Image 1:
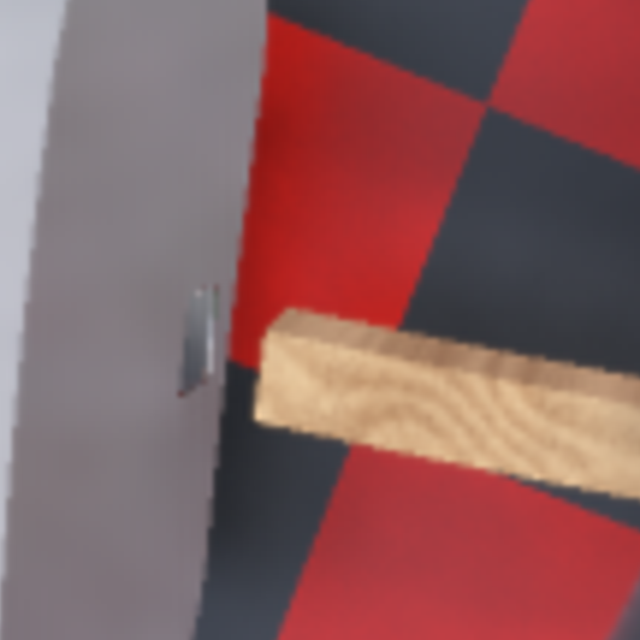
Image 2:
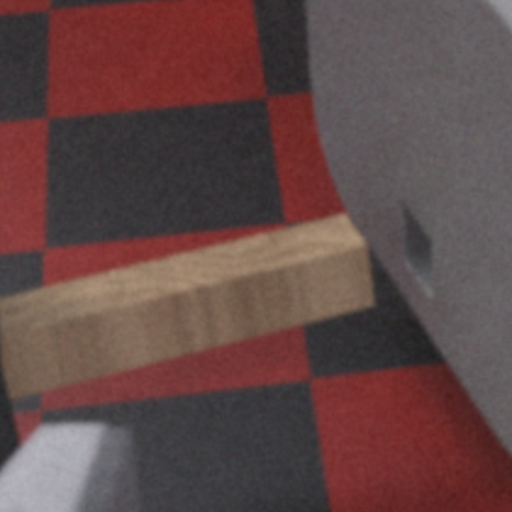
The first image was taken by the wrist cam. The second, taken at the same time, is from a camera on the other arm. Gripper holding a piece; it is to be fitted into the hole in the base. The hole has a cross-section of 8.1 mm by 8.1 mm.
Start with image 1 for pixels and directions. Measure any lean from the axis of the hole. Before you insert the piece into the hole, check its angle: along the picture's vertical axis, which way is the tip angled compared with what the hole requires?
Up
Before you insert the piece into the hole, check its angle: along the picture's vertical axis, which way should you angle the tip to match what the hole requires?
Down
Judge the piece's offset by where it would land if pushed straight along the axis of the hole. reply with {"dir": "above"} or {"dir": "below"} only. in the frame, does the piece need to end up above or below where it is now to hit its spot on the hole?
{"dir": "above"}
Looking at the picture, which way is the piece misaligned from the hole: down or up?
Down
